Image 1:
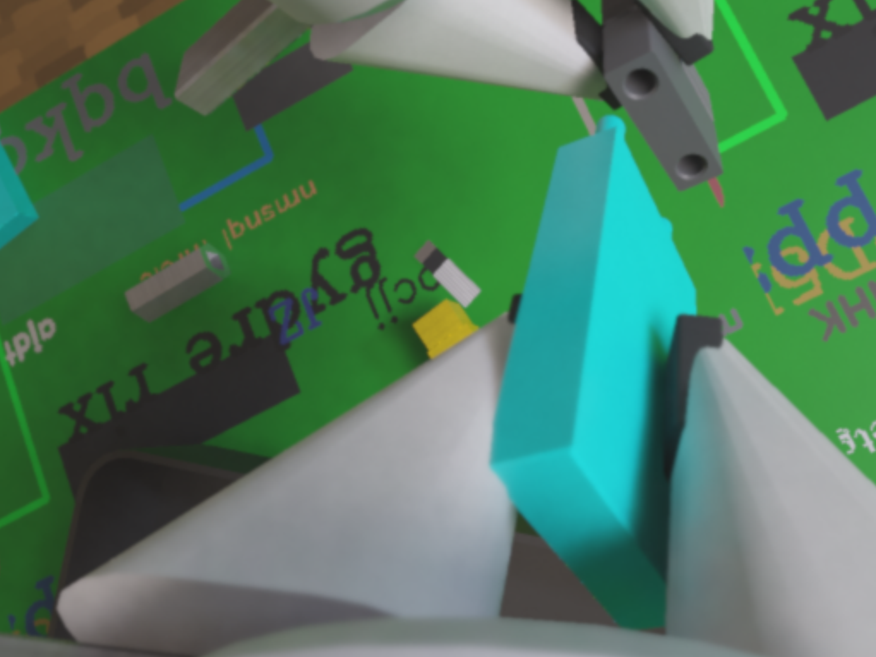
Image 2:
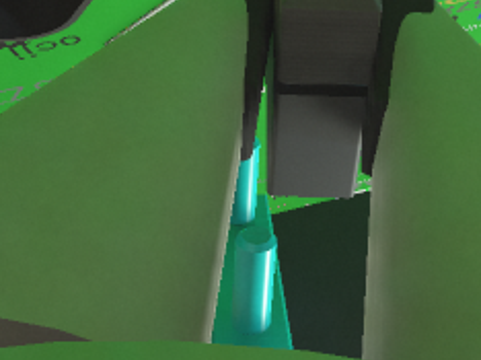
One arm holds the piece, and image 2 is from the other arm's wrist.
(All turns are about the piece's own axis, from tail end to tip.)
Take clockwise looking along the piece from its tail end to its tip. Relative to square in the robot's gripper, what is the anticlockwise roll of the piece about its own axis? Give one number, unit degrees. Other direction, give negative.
30
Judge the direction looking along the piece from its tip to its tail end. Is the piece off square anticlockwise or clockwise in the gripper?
Clockwise
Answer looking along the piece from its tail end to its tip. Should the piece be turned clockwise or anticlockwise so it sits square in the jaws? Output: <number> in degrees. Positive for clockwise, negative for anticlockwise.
30
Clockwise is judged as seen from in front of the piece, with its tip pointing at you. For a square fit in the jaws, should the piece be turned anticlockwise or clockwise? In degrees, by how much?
Anticlockwise, 30°
